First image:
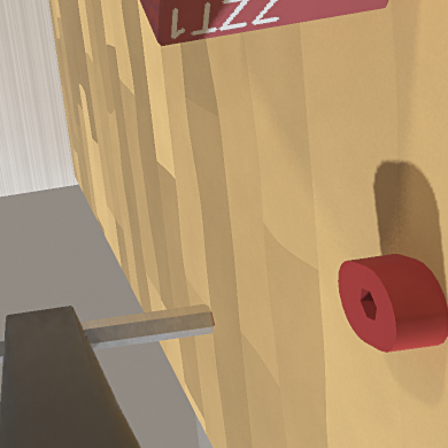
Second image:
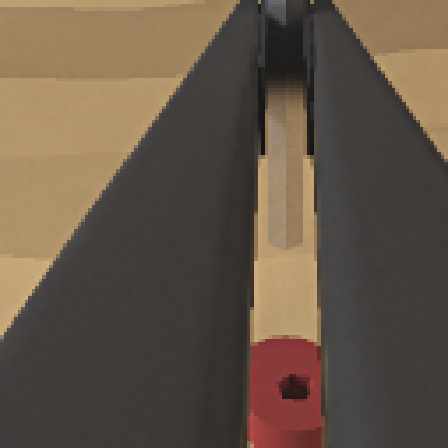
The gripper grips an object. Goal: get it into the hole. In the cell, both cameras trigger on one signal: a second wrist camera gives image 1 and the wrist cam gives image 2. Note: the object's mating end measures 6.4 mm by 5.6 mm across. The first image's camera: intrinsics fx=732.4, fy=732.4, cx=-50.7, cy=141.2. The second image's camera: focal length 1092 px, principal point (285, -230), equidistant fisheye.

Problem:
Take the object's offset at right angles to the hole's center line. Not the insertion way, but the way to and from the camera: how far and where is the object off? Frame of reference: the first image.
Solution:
5.9 mm too far from the camera

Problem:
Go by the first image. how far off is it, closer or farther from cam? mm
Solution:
farther, 5.9 mm

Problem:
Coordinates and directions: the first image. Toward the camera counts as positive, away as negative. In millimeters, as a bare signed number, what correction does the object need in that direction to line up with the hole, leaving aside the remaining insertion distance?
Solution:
5.9

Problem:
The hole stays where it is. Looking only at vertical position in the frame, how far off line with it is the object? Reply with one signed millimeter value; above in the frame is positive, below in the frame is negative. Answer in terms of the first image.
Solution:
+1.7 mm

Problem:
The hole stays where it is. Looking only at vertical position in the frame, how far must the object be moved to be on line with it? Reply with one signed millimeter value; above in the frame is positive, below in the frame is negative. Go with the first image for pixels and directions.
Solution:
-1.7 mm
